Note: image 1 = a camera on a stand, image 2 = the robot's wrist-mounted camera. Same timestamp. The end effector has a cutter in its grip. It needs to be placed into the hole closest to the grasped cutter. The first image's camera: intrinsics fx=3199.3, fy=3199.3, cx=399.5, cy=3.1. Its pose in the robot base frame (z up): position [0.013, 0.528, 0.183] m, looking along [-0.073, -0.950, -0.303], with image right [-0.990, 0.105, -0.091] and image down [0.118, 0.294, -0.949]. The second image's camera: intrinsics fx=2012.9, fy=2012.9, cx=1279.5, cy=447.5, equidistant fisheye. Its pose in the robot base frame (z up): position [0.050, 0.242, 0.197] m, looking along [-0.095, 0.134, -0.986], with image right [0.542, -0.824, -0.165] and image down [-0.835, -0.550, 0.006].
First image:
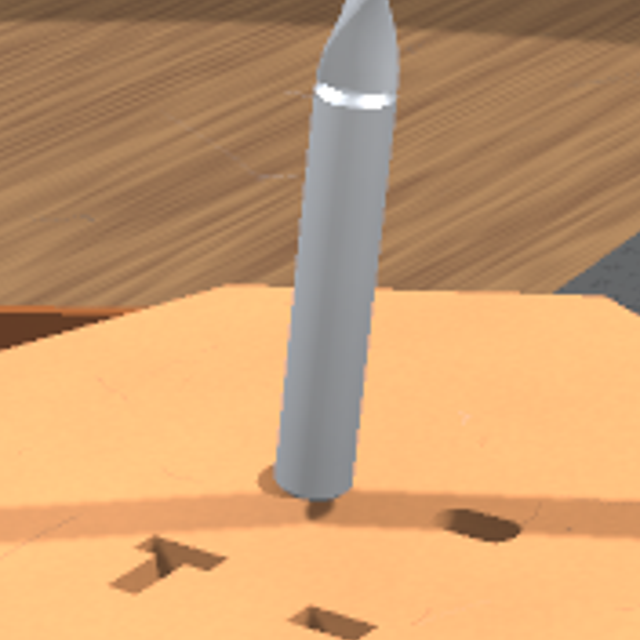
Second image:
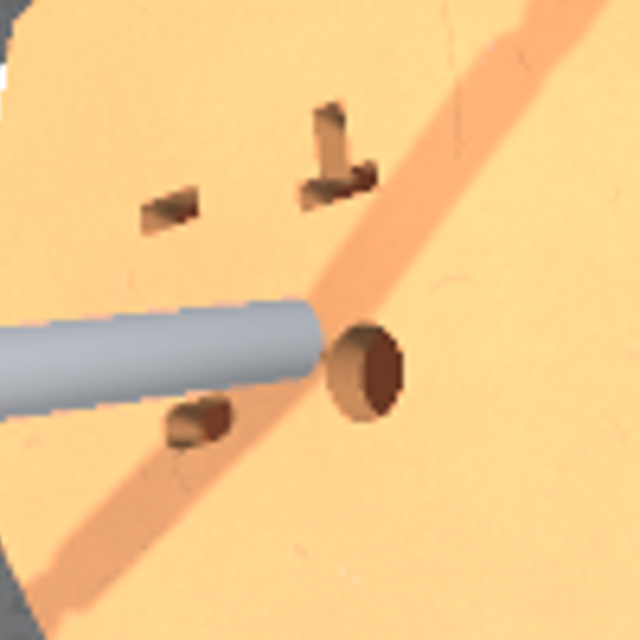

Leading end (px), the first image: [312, 485]
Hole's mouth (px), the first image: [303, 476]
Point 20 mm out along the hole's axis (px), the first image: [275, 224]
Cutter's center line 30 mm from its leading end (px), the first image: [354, 102]
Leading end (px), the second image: [301, 338]
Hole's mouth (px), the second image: [364, 372]
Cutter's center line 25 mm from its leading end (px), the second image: [18, 371]
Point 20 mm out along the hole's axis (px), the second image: [182, 364]
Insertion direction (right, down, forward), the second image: [0.16, -0.01, 0.99]
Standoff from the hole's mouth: 2 mm
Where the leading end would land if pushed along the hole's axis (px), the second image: [315, 339]
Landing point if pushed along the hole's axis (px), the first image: [315, 506]
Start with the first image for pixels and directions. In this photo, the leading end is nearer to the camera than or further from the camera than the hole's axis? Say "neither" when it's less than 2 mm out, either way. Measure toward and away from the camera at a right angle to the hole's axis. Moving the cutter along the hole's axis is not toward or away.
Nearer
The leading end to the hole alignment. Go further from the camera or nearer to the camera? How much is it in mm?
Further, 5 mm
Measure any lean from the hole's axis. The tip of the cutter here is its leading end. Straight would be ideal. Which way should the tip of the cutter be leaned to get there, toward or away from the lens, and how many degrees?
Toward the lens, 4°
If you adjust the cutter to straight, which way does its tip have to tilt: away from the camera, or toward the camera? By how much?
Toward the camera, 4 degrees
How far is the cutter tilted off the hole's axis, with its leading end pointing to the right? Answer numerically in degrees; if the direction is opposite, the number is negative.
-11
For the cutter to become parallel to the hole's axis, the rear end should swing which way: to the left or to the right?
Left
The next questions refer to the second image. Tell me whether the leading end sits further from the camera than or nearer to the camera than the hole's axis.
Further
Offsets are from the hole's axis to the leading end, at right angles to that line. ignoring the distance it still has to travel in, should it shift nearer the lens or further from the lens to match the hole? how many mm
nearer the lens, 5 mm
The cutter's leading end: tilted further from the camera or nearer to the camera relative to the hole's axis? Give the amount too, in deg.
Nearer, 9 degrees
